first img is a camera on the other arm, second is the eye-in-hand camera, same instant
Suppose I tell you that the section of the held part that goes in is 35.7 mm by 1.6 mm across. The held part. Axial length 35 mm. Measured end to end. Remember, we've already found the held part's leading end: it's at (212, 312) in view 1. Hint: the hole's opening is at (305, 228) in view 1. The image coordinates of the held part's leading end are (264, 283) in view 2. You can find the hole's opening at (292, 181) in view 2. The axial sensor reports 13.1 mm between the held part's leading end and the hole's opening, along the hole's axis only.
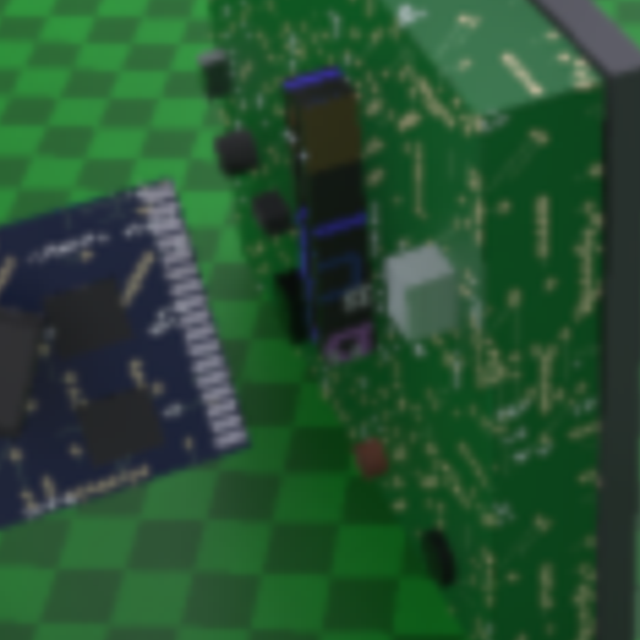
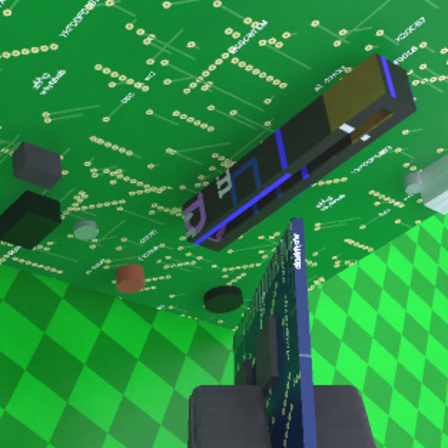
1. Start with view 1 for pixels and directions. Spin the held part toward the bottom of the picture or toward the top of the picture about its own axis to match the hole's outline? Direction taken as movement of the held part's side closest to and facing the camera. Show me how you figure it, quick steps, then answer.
Across its leading end, its midline runs from (171, 176) to (251, 446)
Matched to the hole, that would run from (183, 202) to (237, 412)
So it's rolled about 30° toward the top of the picture
So: down

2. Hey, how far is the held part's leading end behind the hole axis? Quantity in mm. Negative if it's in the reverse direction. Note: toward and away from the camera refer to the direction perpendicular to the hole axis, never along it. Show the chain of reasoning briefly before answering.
View 1: leading end at (212, 312), hole at (305, 228)
View 2: leading end at (264, 283), hole at (292, 181)
Let g be the gap along the axis, d the offset away from view 1's camera, and s the offset downward in view 1
s ≈ 6.6 mm
In view 1 it looks 14.0 mm out along the axis: 0.97 g + 0.23 d = 14.0
In view 2 it looks -7.2 mm across the axis (right is positive): -0.98 d - 0.22 s = -7.2
Solving: g = 13.0 mm, d = 5.9 mm
So: +5.9

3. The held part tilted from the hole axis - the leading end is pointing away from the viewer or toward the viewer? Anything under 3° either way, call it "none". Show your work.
If it were straight, the held part would be seen about 80° from end-on
It's seen about 87° from end-on
Its tail end leans 87 - 80 = 7° away from the viewer, so its leading end points toward the viewer
So: toward
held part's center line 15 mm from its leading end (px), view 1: (93, 349)
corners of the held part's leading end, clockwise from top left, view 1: (171, 175), (172, 176), (251, 447), (250, 444)
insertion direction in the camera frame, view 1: [0.90, -0.27, 0.35]
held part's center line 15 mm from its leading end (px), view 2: (268, 374)
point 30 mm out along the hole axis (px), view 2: (330, 361)
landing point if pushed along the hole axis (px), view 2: (251, 210)
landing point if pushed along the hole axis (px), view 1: (310, 281)
